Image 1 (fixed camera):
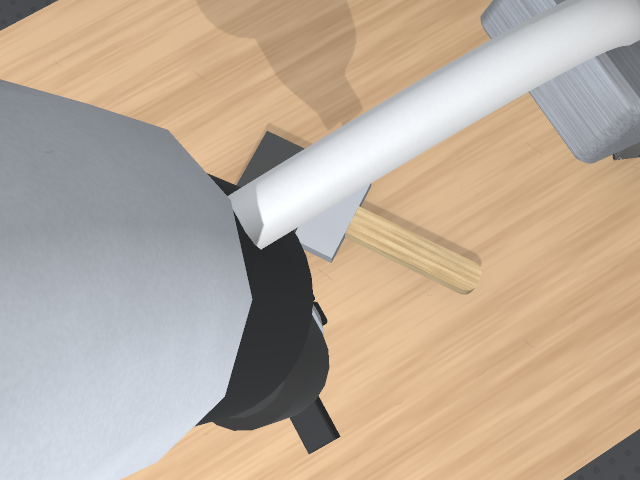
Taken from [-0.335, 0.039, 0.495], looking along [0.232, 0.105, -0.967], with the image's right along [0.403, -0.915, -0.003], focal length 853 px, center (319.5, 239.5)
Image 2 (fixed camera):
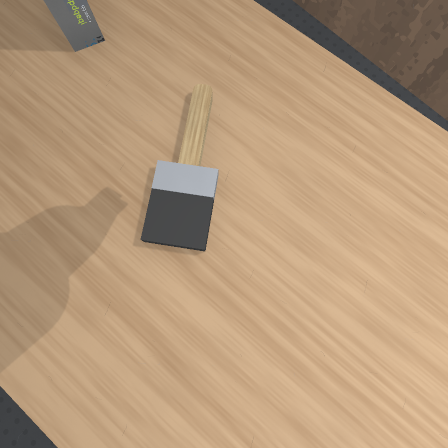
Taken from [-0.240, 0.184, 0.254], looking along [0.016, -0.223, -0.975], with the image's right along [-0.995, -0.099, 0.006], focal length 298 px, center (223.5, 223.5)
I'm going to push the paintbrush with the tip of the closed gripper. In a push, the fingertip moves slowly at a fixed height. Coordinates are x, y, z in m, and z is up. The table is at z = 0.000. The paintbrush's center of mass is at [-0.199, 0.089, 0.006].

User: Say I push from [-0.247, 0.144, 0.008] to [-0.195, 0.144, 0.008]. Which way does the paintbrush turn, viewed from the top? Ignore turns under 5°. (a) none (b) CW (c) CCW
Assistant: b
